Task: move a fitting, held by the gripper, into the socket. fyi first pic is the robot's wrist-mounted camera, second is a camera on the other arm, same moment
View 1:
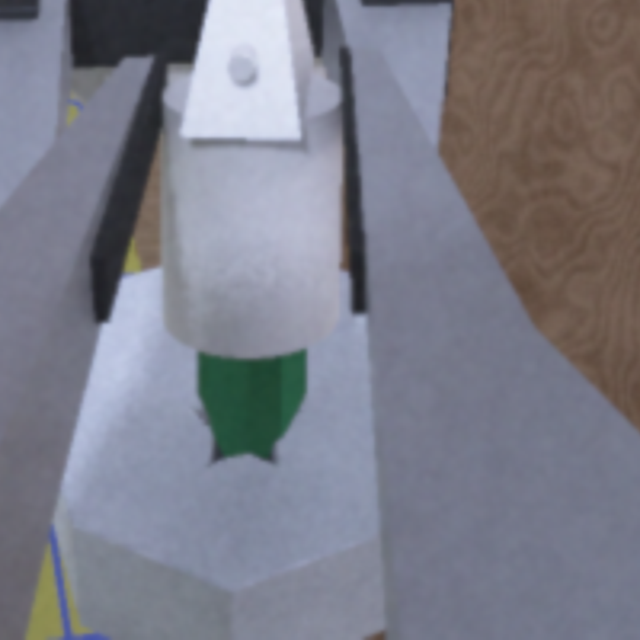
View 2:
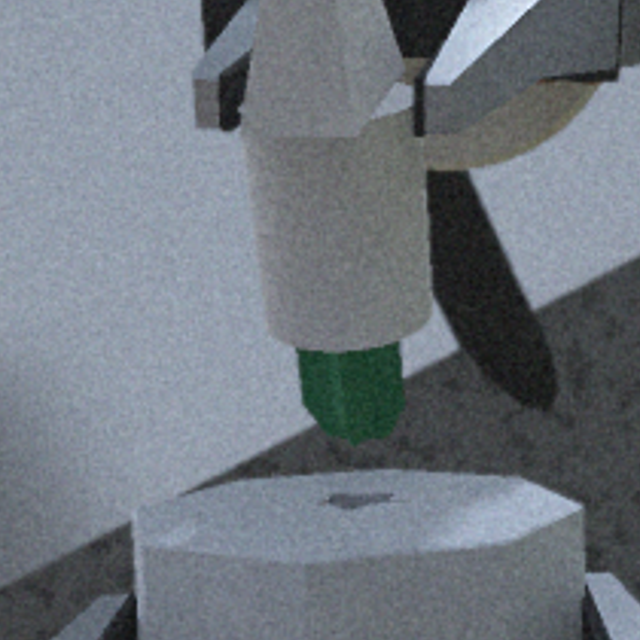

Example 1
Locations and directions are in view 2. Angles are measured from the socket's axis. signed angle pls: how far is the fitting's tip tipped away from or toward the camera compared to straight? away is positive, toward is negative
+21°
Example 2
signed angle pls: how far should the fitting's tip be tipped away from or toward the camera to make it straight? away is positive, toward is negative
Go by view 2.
-21°
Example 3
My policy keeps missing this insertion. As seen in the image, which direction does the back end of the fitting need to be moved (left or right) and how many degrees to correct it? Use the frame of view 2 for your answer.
Right, 3 degrees
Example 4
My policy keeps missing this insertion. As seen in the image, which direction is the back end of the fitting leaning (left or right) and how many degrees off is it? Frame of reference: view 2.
Left, 3 degrees
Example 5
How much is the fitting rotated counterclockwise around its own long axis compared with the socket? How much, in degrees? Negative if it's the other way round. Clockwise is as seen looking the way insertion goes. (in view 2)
-3
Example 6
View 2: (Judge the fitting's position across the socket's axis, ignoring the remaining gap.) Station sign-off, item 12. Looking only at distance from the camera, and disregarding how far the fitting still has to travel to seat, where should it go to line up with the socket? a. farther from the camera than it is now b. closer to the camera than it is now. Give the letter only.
b
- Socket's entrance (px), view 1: [245, 423]
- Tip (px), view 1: [249, 443]
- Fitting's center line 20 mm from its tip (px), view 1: [251, 257]
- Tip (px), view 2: [359, 432]
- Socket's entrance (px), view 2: [357, 498]
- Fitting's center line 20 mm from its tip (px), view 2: [344, 262]
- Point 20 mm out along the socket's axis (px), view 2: [350, 308]
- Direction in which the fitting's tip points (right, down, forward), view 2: [0.05, 0.90, 0.44]
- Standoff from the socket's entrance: 6 mm
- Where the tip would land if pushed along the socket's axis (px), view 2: [361, 486]
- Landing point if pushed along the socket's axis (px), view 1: [249, 482]
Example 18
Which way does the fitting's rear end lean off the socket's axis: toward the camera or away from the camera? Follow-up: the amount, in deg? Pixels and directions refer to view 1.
Away, 21 deg
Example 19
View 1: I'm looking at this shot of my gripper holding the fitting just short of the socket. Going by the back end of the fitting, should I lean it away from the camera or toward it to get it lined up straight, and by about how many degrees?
Toward the camera, 21°
